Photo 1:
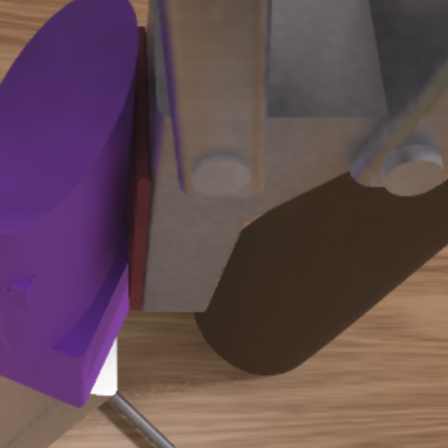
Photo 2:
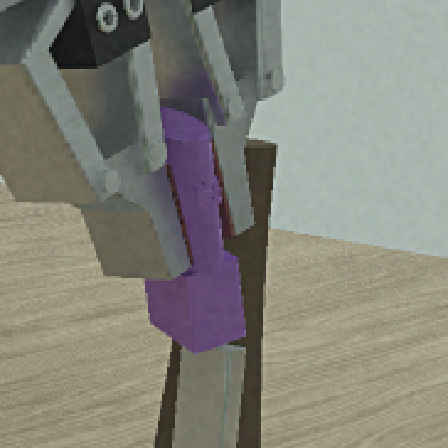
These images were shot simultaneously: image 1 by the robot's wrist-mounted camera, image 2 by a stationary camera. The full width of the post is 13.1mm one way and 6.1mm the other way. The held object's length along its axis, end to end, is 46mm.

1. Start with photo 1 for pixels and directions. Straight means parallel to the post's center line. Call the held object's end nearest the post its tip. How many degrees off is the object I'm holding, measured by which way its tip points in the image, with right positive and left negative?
20°

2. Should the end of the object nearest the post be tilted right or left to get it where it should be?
left

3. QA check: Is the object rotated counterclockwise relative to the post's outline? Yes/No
No

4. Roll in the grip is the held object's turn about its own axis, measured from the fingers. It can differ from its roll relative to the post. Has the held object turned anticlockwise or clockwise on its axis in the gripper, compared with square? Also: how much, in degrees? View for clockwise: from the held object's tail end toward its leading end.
clockwise, 24°

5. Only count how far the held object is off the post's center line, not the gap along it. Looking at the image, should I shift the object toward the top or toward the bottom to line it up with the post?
Shift it toward the bottom of the image.

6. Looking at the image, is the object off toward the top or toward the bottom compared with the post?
It's off toward the top of the image.
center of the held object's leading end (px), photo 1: (67, 319)
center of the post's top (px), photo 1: (93, 343)
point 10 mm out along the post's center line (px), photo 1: (122, 315)
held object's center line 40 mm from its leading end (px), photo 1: (58, 145)
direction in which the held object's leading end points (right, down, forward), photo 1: [0.00, 0.33, 0.94]
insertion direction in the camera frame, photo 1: [-0.34, 0.32, 0.89]
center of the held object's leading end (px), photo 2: (197, 329)
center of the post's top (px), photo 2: (214, 344)
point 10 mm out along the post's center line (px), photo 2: (218, 297)
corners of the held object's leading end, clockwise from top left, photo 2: (148, 323), (200, 304), (247, 336), (194, 355)
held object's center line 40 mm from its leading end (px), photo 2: (175, 151)
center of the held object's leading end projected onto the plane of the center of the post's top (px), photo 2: (196, 344)
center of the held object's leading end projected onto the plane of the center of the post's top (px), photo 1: (59, 328)

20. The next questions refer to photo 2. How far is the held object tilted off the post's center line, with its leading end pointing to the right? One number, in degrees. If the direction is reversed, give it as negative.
+11

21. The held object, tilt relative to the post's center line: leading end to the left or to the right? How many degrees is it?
right, 11°
